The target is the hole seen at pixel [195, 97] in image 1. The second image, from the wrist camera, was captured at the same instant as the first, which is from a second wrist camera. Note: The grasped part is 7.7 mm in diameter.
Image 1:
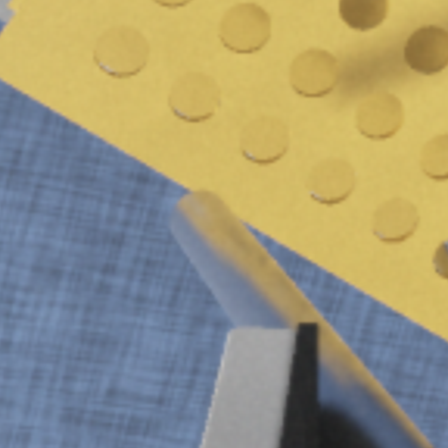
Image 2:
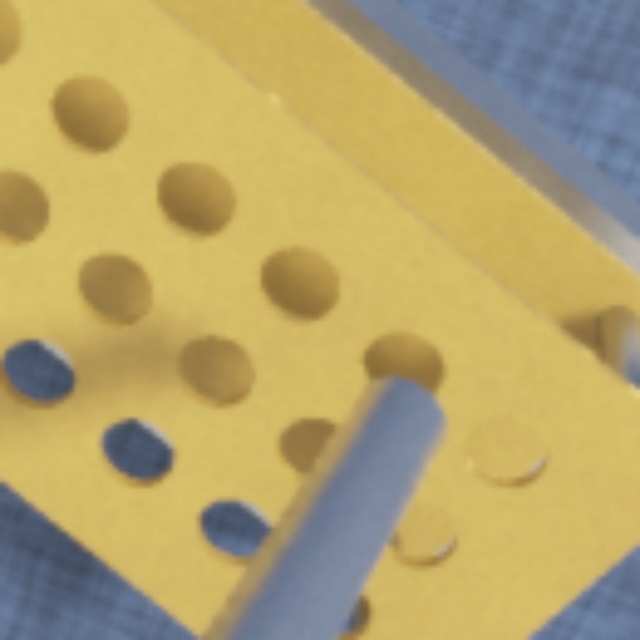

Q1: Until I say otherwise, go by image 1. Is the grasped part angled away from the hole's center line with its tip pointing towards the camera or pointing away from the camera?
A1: Away

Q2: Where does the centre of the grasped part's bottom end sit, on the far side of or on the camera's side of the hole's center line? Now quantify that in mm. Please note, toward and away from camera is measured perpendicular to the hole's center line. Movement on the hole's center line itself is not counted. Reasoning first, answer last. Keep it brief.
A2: Image 1: tip at [197, 216], hole at [195, 97]
Image 2: tip at [402, 415], hole at [402, 369]
Let g be the gap along the axis, d the offset away from image 1's camera, and s the offset to the right in image 1
s ≈ -0.8 mm
In image 1 it looks 15.5 mm out along the axis: 0.36 g + 0.93 d + 0.01 s = 15.5
In image 2 it looks 3.8 mm out along the axis: 0.47 g - 0.88 d + 0.05 s = 3.8
Solving: g = 22.8 mm, d = 7.8 mm
So: 7.8 mm to the far side

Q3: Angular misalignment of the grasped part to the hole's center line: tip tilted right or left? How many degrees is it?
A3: 15° left

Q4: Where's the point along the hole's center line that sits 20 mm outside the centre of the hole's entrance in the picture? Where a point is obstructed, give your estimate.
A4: [199, 151]

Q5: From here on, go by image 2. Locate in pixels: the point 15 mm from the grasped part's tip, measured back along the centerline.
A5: [341, 518]

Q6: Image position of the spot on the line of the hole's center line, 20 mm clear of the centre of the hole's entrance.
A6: [391, 481]

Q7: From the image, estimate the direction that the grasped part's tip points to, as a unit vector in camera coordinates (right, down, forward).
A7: [0.45, -0.36, 0.82]

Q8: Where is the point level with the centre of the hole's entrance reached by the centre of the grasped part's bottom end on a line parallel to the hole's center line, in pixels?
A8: [415, 294]

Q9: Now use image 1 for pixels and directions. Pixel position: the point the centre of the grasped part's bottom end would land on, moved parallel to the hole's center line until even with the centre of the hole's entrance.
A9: [193, 147]
